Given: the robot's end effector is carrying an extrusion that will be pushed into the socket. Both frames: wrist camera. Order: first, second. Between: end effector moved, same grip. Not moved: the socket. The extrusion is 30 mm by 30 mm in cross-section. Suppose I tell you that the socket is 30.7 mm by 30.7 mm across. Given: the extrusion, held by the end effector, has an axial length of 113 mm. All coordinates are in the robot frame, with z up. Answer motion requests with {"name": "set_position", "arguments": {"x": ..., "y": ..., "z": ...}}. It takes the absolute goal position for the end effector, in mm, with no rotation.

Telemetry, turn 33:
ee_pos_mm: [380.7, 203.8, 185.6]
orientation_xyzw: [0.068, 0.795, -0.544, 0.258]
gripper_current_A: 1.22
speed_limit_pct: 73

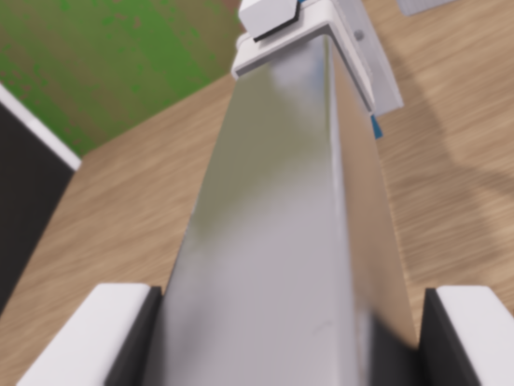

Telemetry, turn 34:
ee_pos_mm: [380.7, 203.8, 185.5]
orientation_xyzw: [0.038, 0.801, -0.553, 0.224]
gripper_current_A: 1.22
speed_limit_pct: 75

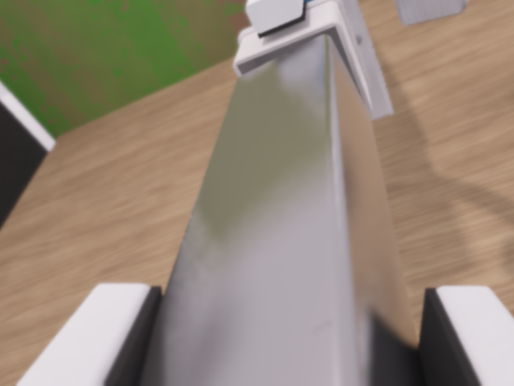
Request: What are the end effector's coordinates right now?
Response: [380.7, 203.8, 185.5]
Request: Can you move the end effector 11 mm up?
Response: {"name": "set_position", "arguments": {"x": 380.7, "y": 203.8, "z": 196.5}}
